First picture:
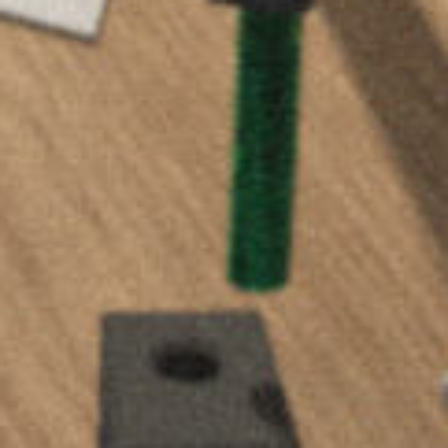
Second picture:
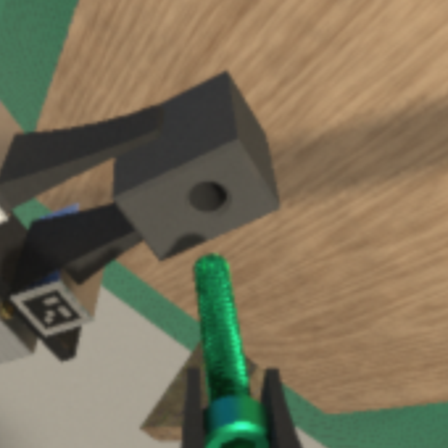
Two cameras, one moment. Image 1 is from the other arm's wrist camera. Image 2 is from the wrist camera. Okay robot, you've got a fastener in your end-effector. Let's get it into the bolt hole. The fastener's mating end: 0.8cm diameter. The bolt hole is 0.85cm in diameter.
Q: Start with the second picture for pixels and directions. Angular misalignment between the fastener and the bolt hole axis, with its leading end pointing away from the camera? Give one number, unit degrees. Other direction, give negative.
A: 2
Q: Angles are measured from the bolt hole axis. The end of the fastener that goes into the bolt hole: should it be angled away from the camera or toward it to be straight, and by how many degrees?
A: Toward the camera, 2°
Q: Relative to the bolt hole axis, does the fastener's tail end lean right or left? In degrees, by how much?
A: Right, 3°
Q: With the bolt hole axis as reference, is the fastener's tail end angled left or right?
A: Right
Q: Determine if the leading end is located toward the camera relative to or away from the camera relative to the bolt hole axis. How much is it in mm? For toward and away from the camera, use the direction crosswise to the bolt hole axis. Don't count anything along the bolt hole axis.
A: Away, 8 mm
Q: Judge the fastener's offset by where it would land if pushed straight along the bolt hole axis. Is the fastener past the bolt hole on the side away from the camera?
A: Yes
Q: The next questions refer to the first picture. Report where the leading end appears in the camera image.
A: (257, 280)
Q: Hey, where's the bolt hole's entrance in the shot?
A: (188, 359)
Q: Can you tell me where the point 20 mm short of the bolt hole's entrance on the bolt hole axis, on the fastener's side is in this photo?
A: (198, 217)
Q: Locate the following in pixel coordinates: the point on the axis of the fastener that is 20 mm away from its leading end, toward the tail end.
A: (266, 119)
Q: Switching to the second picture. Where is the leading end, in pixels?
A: (210, 266)
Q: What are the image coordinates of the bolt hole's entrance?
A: (207, 200)
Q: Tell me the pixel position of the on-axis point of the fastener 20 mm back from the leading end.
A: (219, 329)
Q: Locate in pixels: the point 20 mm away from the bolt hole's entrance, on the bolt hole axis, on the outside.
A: (212, 258)
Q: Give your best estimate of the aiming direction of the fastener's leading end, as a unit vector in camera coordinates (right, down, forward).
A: [-0.02, -0.47, 0.88]
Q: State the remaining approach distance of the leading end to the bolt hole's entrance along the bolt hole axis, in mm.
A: 14 mm
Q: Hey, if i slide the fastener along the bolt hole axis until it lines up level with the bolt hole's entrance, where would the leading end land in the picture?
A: (207, 227)
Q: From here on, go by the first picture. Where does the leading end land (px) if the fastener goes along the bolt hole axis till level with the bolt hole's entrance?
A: (247, 375)
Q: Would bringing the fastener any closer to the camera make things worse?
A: Yes
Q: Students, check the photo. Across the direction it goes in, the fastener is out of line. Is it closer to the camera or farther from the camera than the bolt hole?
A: Closer
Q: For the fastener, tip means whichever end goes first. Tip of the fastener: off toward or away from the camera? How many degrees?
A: Toward, 3°
